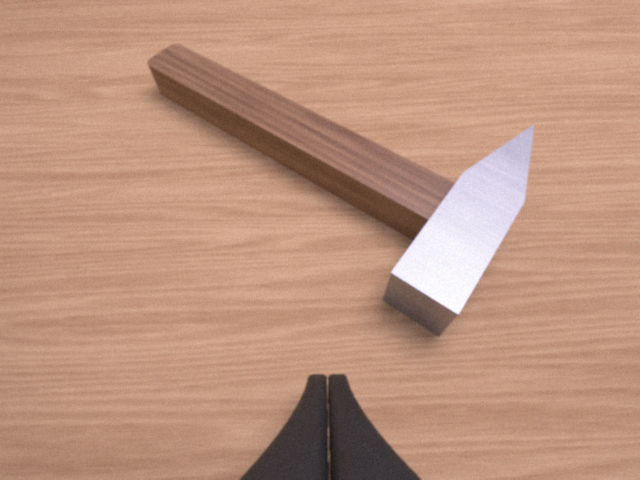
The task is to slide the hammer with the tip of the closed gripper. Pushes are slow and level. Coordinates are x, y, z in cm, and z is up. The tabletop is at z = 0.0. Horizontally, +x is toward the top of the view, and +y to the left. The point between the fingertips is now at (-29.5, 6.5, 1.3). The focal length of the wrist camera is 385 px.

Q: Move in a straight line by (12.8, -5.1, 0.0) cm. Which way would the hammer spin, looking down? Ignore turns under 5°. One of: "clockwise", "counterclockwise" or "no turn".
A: clockwise

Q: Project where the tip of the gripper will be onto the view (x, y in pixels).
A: (428, 107)

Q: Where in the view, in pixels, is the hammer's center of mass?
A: (442, 219)

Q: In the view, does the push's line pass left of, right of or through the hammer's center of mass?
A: Left of it
